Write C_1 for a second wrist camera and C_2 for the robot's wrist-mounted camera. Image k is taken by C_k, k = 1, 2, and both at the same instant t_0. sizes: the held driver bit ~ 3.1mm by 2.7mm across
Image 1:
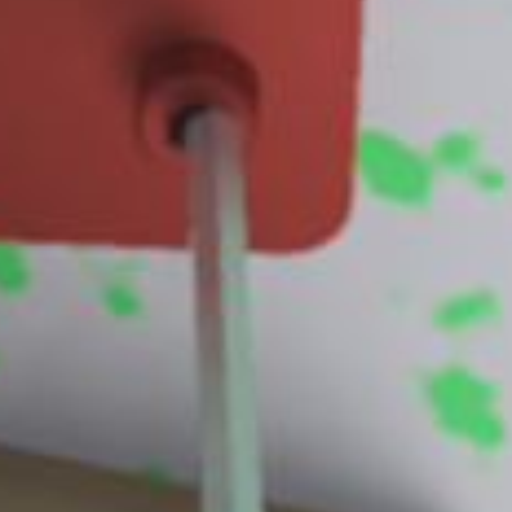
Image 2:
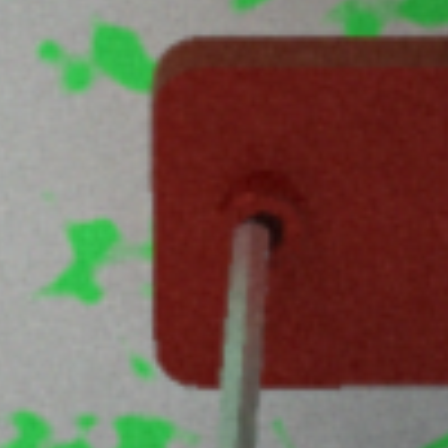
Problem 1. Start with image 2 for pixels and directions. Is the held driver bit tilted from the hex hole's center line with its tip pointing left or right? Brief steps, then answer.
Tip at (251, 237)
20 mm back along its center line: (241, 384)
If it were straight, that would be at (260, 370)
The difference has a component of 19.9 px left
At about 13.91 px/mm, that's 19.9 / 13.91 = 1.4 mm
Its tail end leans asin(1.4 / 20) = 4° that way, so its tip points right
Answer: right
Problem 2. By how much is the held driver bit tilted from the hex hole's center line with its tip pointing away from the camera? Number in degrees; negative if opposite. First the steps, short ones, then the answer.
Tip at (251, 237)
20 mm back along its center line: (241, 384)
If it were straight, that would be at (260, 370)
The difference has a component of 12.3 px away from the camera
At about 11.98 px/mm, that's 12.3 / 11.98 = 1.0 mm
Its tail end leans asin(1.0 / 20) = 3° that way, so its tip points towards the camera
Answer: -3
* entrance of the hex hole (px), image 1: (195, 130)
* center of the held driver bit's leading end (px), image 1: (213, 130)
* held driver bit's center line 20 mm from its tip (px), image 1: (224, 360)
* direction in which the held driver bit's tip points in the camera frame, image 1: [-0.01, -0.48, 0.88]
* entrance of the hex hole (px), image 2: (263, 232)
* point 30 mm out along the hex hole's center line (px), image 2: (279, 444)
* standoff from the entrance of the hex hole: 0.3 mm
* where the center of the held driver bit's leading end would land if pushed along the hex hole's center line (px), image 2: (251, 235)
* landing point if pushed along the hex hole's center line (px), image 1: (213, 127)
